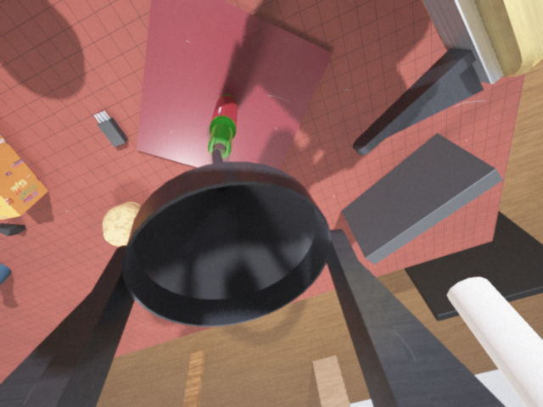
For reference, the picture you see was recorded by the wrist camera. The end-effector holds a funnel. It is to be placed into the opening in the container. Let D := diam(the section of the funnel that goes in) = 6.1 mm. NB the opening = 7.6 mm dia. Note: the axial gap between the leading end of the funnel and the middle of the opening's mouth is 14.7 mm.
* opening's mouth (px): (219, 149)
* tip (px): (216, 153)
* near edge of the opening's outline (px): (220, 143)
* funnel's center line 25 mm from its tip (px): (220, 177)
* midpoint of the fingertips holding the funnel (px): (235, 242)
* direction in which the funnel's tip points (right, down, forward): [-0.24, -0.57, 0.78]

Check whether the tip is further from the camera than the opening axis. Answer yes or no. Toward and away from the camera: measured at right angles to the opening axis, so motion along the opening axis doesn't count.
no

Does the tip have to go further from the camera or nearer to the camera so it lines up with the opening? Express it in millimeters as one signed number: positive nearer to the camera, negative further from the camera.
-4.0

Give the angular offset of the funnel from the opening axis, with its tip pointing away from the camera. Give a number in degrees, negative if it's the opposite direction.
+3

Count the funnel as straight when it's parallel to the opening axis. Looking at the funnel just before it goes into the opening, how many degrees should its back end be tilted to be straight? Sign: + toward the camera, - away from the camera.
-3°

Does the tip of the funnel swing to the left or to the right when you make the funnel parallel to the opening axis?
right
